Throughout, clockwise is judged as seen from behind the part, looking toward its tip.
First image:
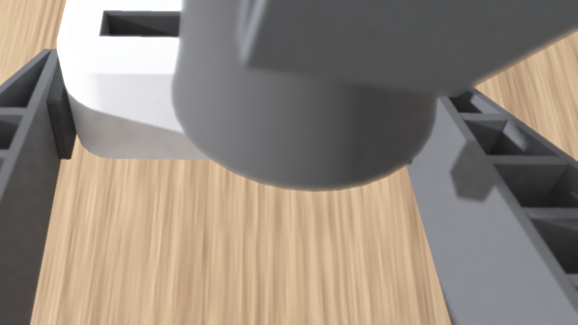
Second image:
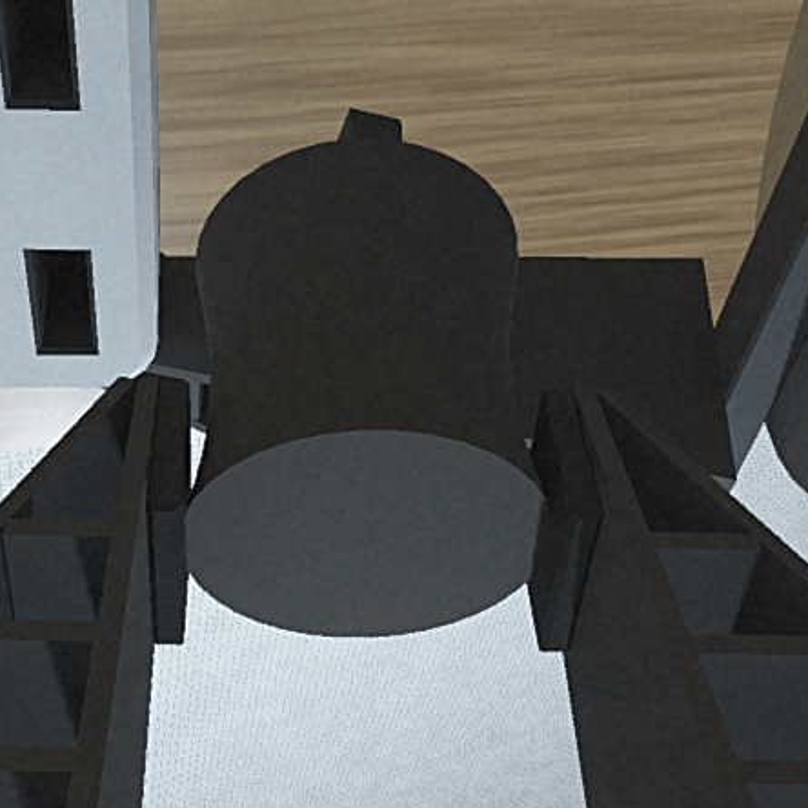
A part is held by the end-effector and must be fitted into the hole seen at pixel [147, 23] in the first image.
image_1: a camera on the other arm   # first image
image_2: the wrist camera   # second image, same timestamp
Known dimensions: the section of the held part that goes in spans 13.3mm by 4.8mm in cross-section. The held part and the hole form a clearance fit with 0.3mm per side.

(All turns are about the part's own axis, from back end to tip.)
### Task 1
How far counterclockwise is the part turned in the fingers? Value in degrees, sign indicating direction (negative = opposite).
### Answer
-14

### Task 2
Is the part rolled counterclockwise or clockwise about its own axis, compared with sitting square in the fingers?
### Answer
clockwise
